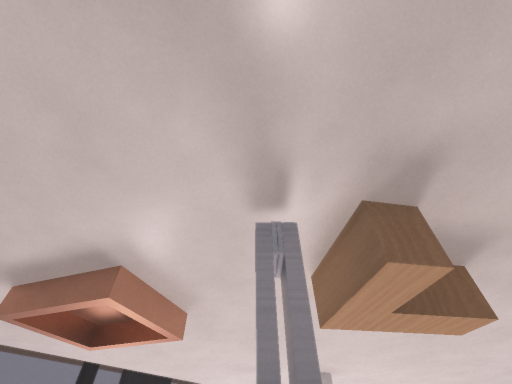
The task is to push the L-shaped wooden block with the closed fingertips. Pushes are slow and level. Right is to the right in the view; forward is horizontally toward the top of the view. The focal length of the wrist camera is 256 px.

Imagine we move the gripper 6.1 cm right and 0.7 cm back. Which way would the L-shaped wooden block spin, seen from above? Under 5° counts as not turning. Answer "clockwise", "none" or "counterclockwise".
clockwise

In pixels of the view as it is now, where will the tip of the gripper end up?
(398, 241)

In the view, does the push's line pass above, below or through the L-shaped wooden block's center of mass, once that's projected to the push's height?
Above it

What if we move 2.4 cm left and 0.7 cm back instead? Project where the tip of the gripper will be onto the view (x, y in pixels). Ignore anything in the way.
(223, 243)
